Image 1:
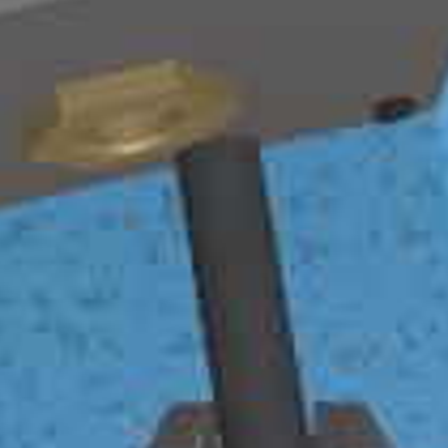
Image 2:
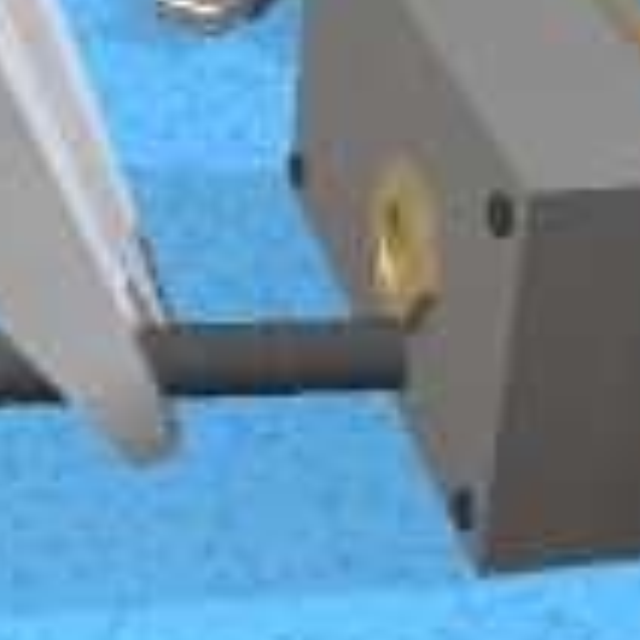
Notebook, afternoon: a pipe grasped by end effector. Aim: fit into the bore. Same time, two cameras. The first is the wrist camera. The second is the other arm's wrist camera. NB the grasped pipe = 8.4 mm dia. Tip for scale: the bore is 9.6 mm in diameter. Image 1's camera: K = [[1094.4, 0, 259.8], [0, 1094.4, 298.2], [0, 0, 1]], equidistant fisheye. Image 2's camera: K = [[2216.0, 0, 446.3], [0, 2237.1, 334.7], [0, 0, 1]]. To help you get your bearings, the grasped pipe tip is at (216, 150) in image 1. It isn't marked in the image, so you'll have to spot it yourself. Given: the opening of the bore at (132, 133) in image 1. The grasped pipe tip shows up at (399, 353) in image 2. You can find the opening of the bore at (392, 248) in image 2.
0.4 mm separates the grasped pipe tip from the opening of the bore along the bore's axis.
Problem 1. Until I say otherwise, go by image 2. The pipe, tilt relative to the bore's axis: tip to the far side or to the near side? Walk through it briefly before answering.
If it were straight, the pipe would be seen about 74° from end-on
It's seen about 77° from end-on
Its rear end leans 77 - 74 = 3° to the far side, so its tip points to the near side
Answer: near side
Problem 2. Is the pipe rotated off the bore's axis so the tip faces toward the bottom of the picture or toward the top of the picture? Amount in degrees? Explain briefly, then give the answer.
Tip at (399, 353)
30 mm back along its center line: (139, 363)
If it were straight, that would be at (141, 375)
The difference has a component of 11.9 px toward the top of the picture
At about 9.02 px/mm, that's 11.9 / 9.02 = 1.3 mm
Its rear end leans asin(1.3 / 30) = 2° that way, so its tip points toward the bottom of the picture
Answer: down, 2°
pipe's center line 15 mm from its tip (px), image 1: (241, 297)
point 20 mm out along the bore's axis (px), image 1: (180, 348)
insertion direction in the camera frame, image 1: [-0.23, -0.96, 0.15]
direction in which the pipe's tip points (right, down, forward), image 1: [-0.17, -0.97, 0.16]
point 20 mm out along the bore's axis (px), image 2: (223, 260)
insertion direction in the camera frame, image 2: [0.95, -0.08, 0.30]
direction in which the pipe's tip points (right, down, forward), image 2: [0.97, -0.03, 0.25]
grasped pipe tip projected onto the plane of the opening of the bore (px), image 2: (402, 353)
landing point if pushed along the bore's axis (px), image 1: (215, 146)
